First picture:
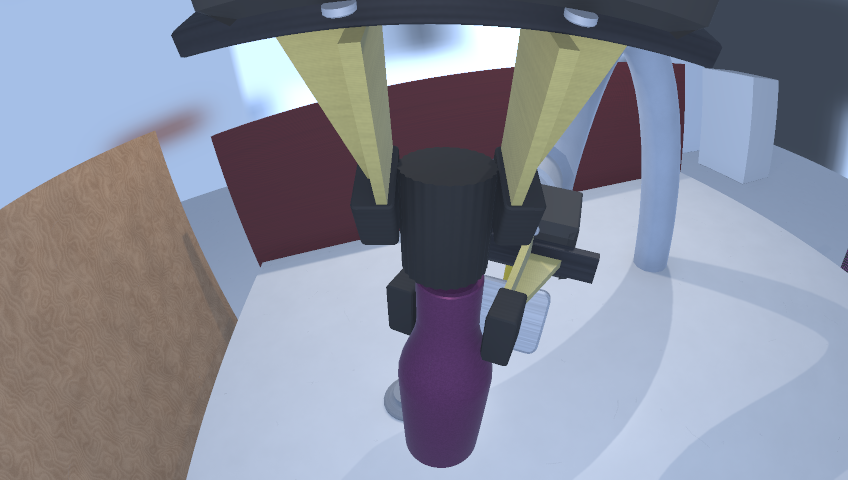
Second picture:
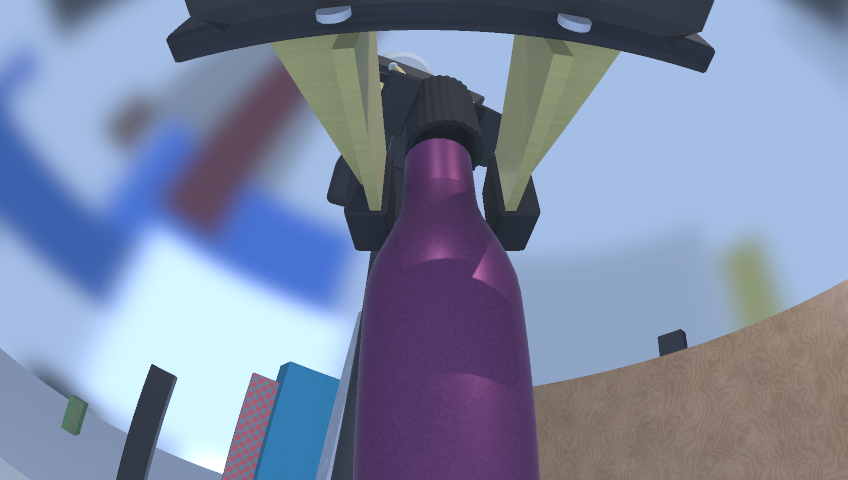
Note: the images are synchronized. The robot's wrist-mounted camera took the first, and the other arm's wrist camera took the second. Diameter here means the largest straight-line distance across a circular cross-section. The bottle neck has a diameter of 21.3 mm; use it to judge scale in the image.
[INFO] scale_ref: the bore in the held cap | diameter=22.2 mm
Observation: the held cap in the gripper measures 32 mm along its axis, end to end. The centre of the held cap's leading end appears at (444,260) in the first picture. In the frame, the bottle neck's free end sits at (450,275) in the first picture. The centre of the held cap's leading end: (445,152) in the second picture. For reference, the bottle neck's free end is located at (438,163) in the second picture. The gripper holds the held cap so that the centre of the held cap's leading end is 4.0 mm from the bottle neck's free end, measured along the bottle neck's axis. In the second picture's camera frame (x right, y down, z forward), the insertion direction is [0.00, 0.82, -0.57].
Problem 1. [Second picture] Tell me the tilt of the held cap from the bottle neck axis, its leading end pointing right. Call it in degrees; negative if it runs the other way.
1.5

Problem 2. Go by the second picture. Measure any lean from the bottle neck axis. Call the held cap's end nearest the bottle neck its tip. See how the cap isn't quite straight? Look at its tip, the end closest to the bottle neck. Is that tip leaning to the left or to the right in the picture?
Right

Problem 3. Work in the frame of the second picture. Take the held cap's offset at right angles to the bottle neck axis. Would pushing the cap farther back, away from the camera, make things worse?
No

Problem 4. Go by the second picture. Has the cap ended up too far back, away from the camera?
No

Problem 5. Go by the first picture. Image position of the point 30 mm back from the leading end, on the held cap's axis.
(447,169)

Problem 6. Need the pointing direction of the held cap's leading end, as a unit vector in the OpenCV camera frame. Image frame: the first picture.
[0.01, 0.82, 0.57]

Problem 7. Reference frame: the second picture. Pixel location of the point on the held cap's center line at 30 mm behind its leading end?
(439,105)

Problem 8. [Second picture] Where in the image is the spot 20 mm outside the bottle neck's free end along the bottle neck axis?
(436,126)

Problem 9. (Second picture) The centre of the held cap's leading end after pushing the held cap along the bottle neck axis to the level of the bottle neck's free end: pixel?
(445,160)

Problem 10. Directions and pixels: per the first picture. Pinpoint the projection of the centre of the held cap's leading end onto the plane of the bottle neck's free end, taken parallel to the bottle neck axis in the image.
(444,271)

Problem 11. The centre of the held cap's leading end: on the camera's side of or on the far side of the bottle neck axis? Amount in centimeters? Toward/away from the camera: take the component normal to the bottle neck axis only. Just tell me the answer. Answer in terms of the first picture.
Far side, 0.19 cm

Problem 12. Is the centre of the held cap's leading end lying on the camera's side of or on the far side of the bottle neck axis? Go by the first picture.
Far side
